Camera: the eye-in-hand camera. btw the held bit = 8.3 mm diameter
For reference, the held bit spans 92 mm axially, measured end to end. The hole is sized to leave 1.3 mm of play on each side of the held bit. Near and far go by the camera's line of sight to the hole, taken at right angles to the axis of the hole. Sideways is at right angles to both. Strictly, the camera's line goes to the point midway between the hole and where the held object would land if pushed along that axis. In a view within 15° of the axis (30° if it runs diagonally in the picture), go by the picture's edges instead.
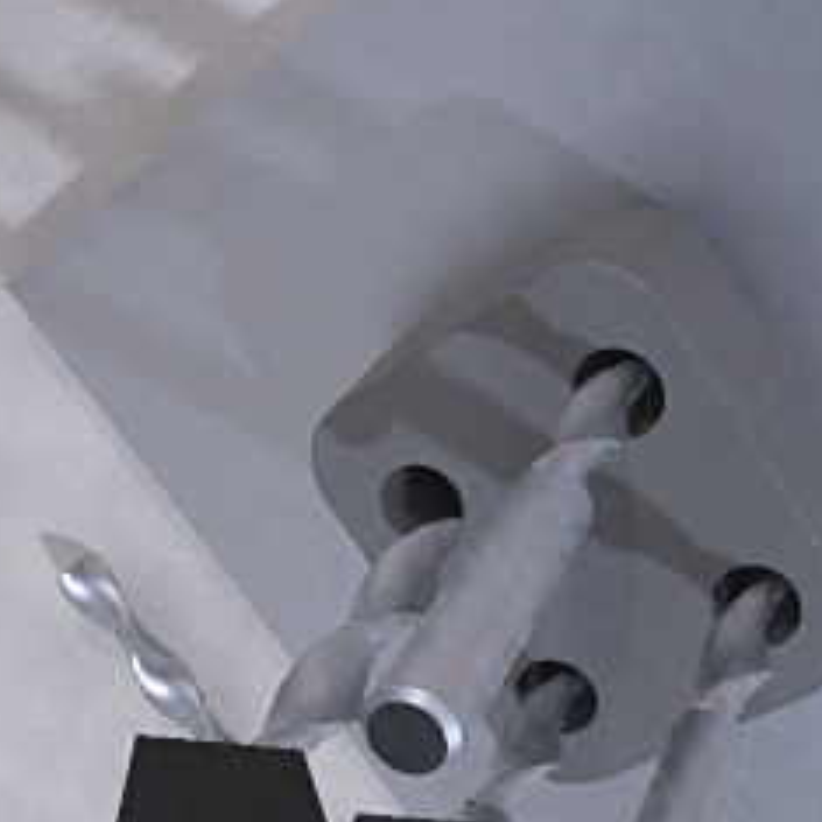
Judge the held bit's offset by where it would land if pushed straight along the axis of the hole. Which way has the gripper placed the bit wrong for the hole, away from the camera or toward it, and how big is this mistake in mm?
Toward the camera, 6.7 mm.

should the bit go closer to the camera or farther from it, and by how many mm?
farther from the camera, 6.7 mm

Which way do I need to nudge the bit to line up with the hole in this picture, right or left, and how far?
Left, 4.1 mm

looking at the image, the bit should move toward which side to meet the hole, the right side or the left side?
the left side

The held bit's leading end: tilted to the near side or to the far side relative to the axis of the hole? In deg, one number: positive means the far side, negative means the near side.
0

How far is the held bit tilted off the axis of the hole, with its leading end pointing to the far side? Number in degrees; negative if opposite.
0
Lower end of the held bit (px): (438, 542)
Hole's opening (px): (421, 505)
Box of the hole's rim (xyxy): [379, 464, 464, 545]
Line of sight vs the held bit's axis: 34°
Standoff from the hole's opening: 14.1 mm
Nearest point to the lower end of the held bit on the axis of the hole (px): (380, 559)
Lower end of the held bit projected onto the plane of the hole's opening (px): (477, 488)
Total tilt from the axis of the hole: 0°
